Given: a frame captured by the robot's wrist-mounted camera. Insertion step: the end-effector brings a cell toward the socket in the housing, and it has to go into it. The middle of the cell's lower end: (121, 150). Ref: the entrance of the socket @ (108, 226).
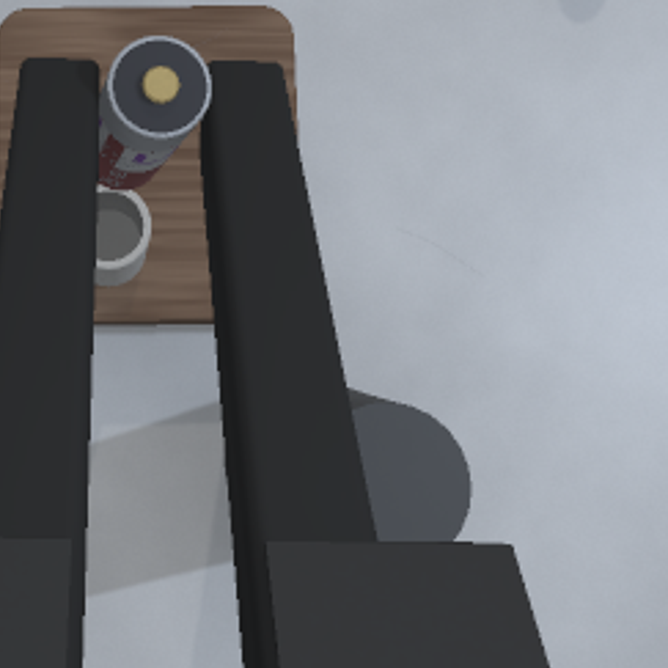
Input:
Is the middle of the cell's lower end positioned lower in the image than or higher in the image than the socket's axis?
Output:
higher
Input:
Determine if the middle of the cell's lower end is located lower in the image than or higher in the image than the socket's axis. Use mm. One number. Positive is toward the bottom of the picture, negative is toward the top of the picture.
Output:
-2.8
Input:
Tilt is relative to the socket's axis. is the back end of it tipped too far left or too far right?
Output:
right
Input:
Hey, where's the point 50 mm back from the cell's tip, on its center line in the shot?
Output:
(160, 86)
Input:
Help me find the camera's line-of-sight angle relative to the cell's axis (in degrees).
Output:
11.7°
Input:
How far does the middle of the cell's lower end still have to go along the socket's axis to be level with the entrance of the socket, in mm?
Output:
Unclear from nearly end-on: probably 63 to 94 mm. A look from the side would settle it.
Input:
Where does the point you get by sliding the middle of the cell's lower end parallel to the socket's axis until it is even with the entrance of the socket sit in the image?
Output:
(118, 214)
